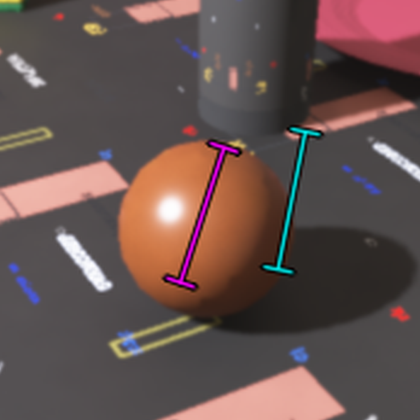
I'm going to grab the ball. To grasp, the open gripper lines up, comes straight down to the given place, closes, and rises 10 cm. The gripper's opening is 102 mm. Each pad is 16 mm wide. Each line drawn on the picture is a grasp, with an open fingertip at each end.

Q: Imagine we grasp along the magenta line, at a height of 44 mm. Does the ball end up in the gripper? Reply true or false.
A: true
